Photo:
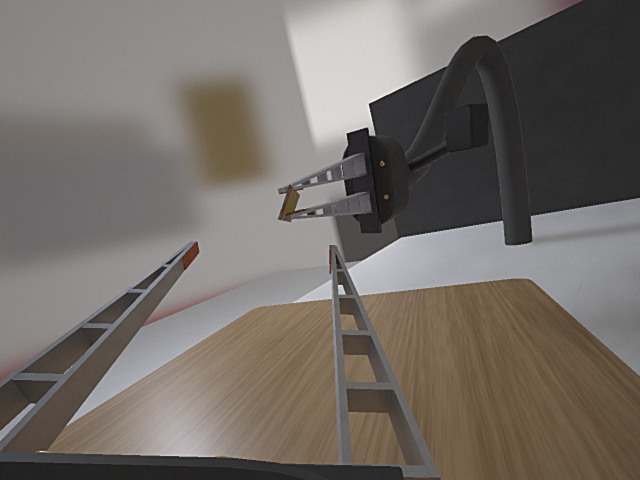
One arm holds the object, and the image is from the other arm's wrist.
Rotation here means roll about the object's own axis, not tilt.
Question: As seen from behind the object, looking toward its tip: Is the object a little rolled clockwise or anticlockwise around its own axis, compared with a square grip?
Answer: anticlockwise

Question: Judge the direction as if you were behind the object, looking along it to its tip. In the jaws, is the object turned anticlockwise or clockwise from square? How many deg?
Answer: anticlockwise, 28.9°

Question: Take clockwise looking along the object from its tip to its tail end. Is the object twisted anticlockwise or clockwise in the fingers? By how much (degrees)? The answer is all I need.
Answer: clockwise, 28.9°

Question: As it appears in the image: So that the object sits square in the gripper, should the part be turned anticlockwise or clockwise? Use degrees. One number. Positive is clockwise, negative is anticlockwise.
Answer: -28.9
